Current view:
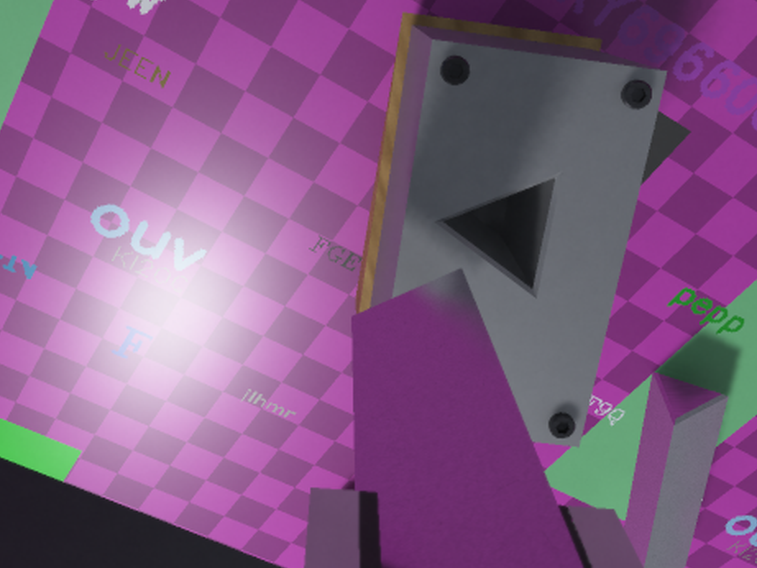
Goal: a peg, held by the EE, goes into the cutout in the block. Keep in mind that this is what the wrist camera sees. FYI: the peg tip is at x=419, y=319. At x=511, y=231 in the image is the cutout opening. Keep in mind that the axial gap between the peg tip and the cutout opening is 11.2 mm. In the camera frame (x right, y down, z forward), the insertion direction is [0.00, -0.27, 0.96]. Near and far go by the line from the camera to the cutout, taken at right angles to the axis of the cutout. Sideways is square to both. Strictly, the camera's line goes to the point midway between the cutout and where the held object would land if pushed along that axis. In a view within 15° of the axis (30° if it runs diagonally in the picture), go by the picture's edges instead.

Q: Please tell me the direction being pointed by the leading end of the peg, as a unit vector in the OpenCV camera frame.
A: [-0.01, -0.27, 0.96]
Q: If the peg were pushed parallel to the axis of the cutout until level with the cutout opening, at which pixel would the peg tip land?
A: x=415, y=298
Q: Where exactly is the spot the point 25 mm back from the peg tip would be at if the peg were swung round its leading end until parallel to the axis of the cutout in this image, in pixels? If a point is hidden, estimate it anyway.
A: x=431, y=374
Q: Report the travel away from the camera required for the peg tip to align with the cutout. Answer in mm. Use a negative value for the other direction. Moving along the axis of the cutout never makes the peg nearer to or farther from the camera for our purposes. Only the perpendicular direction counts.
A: -6.7
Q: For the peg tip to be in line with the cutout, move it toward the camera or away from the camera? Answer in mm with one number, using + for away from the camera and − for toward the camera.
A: -6.7
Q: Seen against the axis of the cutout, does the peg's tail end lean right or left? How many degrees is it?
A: 0 degrees
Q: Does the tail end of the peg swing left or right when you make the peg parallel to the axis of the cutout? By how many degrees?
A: 0 degrees
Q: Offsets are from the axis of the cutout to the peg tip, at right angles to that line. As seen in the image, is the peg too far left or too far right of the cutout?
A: Too far left
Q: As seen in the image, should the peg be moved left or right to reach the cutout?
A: Right
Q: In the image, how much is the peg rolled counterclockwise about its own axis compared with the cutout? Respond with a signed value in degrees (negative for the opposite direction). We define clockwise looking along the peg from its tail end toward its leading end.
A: 3
